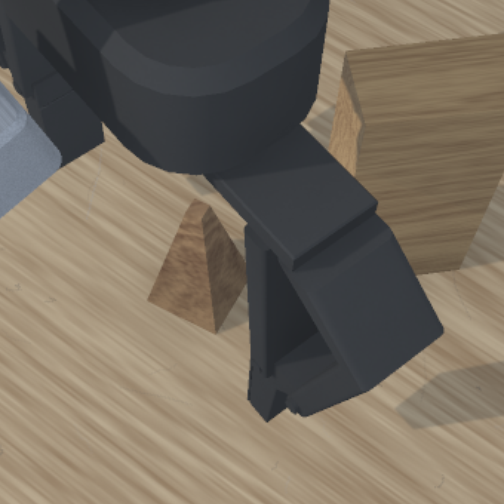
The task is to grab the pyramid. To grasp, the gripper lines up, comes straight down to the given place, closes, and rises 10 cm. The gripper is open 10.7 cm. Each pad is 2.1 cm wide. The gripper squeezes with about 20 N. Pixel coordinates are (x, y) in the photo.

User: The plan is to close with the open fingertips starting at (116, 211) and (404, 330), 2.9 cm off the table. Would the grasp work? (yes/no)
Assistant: yes
